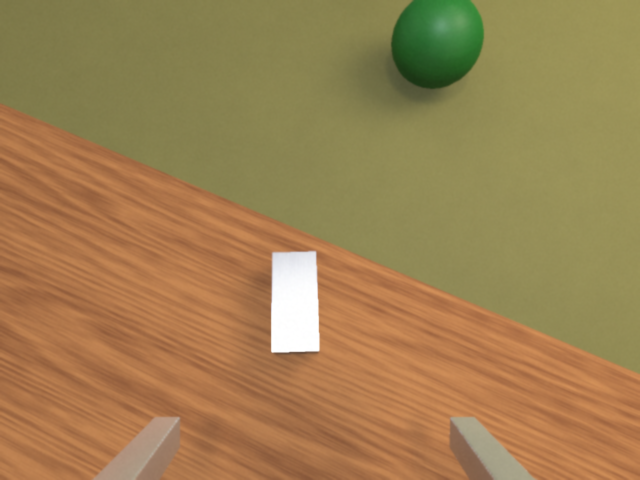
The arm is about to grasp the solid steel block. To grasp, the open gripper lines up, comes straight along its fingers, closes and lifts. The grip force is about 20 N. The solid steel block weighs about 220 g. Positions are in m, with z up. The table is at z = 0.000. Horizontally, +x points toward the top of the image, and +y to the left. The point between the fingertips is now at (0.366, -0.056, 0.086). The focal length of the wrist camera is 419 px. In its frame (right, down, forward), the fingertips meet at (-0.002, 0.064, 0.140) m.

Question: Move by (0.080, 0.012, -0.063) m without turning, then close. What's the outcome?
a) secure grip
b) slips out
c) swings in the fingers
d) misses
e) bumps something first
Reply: a

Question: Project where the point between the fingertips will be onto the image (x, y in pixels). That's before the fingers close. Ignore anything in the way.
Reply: (293, 257)

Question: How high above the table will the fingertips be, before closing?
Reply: 0.022 m
